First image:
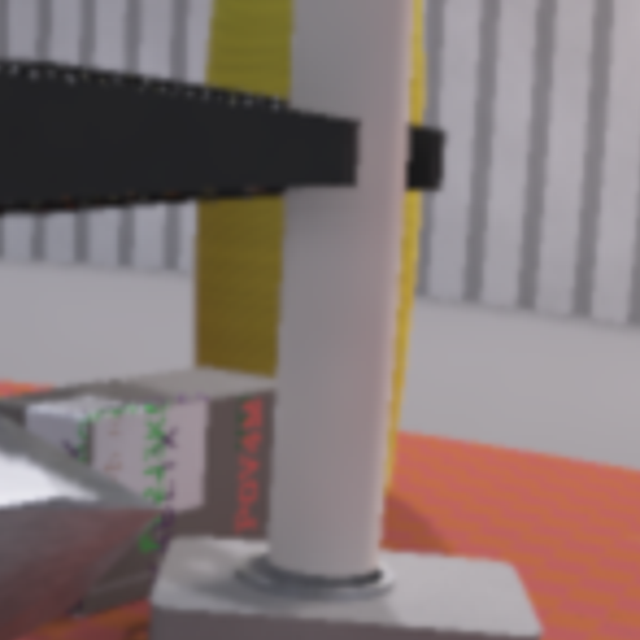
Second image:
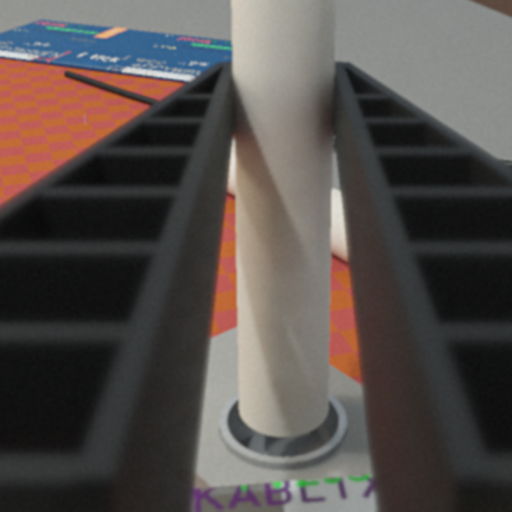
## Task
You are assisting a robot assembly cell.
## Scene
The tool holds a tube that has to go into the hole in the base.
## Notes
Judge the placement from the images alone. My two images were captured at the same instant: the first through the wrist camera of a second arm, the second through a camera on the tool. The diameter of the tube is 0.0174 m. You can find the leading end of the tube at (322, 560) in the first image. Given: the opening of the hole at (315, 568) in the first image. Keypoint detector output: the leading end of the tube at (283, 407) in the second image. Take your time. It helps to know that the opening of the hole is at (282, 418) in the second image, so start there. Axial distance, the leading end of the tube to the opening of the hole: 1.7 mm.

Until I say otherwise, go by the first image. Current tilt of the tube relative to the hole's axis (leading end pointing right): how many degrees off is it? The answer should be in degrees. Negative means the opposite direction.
0
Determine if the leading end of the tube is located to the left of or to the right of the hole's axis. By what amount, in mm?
1.0 mm right
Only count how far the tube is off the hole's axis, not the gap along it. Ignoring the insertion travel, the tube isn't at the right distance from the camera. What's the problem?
It's too close to the camera.
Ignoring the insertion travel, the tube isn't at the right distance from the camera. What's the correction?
Move it farther from the camera.
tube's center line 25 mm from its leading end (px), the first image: (333, 403)
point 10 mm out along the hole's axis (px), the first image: (320, 507)
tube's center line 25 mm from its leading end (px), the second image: (283, 295)
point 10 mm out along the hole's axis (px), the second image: (282, 375)
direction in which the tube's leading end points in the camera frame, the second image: [0.00, 0.95, 0.32]
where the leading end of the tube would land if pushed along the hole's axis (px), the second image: (283, 414)
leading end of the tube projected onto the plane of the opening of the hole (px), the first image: (321, 570)
